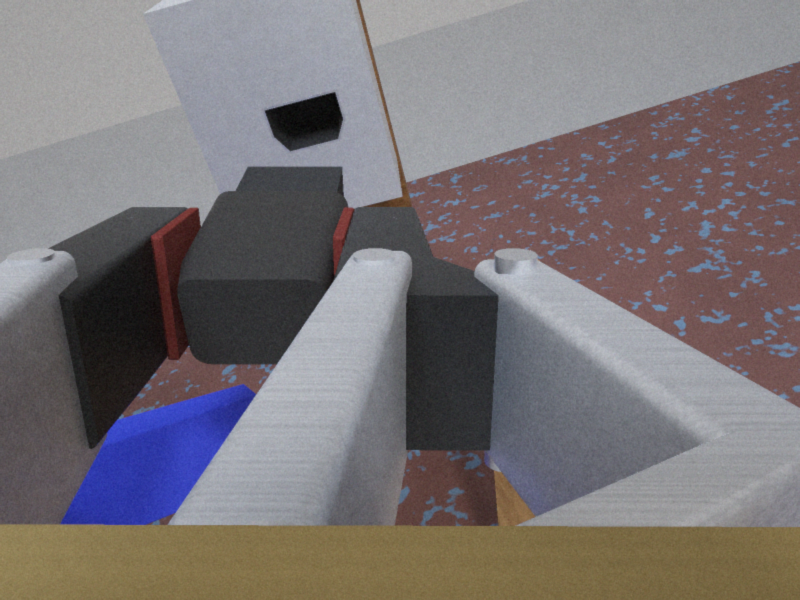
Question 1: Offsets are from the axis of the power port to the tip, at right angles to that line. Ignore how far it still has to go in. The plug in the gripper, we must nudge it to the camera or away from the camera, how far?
Away from the camera, 0.6 mm.
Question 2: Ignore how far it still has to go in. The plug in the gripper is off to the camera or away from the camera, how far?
To the camera, 0.6 mm.
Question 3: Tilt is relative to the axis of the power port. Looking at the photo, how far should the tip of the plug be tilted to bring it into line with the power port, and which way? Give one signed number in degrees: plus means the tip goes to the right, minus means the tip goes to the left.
-3°
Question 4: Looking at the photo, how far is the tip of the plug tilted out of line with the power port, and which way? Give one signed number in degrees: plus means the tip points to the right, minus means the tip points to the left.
3°
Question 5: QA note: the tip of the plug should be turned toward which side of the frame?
Left
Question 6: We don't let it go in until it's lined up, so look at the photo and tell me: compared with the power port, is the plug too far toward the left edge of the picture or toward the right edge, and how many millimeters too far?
Toward the right edge, 0.7 mm
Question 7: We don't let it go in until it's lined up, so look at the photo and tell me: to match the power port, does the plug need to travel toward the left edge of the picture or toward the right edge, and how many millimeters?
Toward the left edge, 0.7 mm
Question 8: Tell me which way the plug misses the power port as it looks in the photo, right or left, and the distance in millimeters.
Right, 0.7 millimeters
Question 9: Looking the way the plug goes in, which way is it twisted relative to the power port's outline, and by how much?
Clockwise, 13°
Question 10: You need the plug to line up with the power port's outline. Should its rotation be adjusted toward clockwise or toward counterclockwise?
It should be adjusted toward counterclockwise.
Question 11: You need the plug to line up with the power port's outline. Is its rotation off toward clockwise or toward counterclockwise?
It's off toward clockwise.
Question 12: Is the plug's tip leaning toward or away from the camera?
It's leaning toward the camera.
